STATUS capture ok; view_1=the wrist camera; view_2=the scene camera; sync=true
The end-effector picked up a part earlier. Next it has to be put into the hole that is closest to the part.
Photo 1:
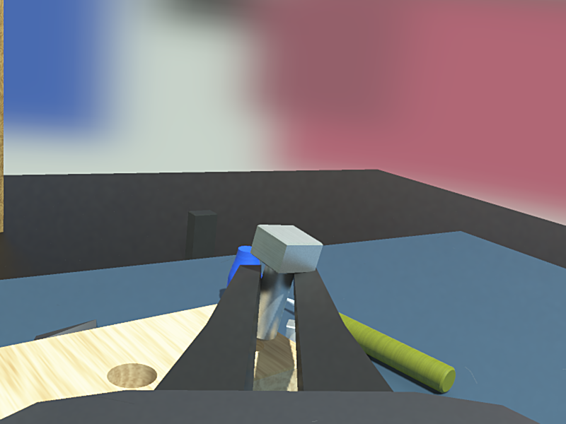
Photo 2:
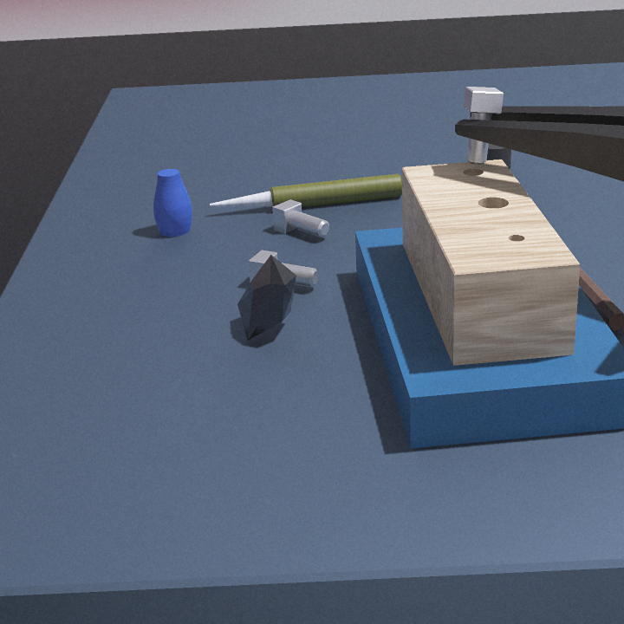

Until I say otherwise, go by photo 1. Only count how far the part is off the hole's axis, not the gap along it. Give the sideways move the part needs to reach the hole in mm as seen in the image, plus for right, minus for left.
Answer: -3.2 mm
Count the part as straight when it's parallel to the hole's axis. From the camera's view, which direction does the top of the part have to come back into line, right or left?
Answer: Left
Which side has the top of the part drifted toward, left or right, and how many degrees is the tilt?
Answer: Right, 9°
